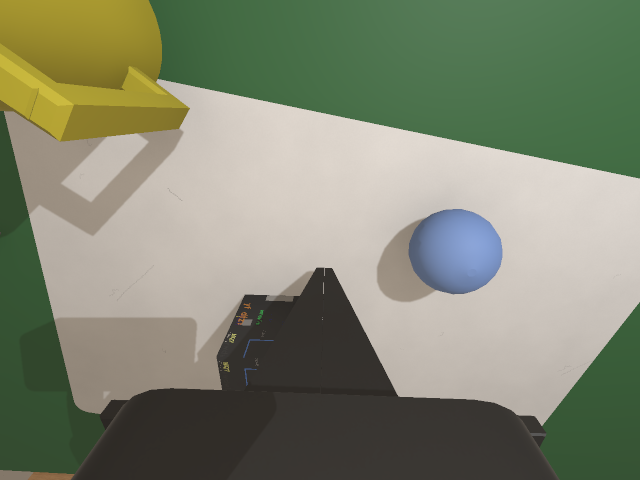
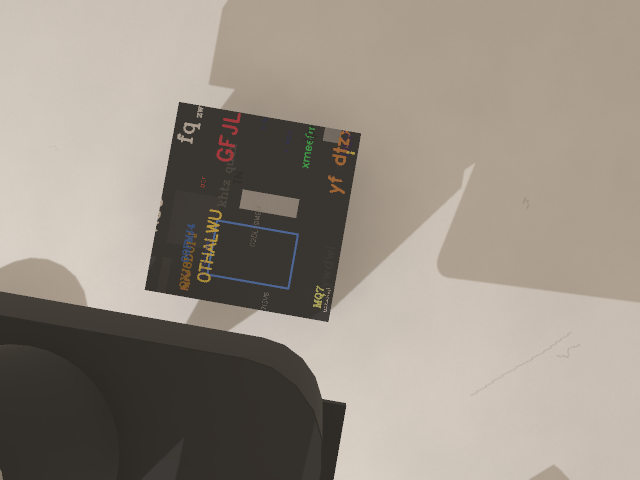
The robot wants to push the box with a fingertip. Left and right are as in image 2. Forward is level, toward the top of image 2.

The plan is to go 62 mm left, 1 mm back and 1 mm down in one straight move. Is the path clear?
No
